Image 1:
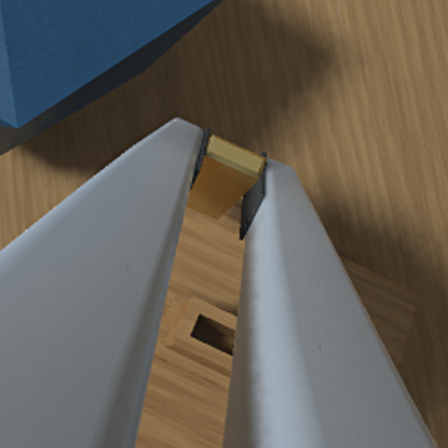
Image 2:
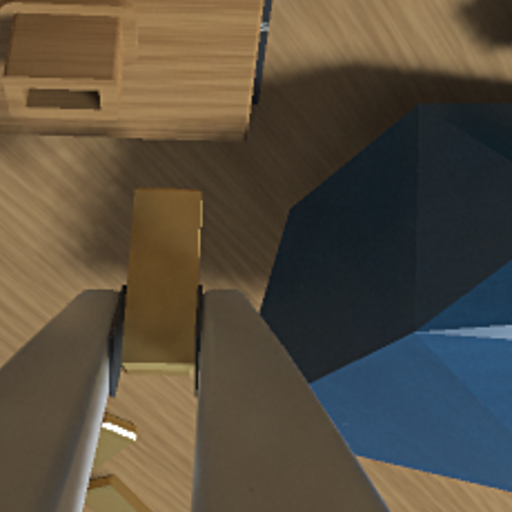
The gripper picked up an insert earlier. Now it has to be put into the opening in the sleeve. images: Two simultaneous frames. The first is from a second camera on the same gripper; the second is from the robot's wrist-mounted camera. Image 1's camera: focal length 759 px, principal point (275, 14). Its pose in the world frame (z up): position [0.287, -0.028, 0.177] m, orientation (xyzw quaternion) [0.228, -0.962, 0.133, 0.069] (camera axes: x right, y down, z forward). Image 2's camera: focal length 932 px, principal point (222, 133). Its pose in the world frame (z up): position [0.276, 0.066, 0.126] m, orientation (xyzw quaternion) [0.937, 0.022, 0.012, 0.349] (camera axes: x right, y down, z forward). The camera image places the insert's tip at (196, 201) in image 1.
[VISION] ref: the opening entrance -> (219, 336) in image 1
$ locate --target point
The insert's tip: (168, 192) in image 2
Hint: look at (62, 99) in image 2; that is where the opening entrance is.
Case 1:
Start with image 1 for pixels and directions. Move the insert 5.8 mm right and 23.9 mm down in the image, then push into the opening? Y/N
No. Swing the insert's tail end 3° left and 4° down in the image, pivoting on its tip. Turn it 3° clockwise, as seen from its tail end. Then make that move, and push it straight in.
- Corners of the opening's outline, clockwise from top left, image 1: (199, 313), (248, 336), (239, 359), (189, 336)
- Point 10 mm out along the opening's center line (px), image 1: (232, 333)
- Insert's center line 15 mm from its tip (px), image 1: (217, 178)
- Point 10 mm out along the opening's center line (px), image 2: (53, 161)
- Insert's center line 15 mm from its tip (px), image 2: (163, 286)
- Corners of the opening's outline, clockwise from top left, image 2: (21, 87), (99, 90), (101, 109), (25, 107)
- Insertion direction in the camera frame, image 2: [0.00, -0.81, 0.58]
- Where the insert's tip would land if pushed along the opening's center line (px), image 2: (169, 182)
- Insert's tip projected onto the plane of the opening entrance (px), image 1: (194, 203)
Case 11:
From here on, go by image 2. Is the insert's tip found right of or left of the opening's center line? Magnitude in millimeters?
16.1 mm right
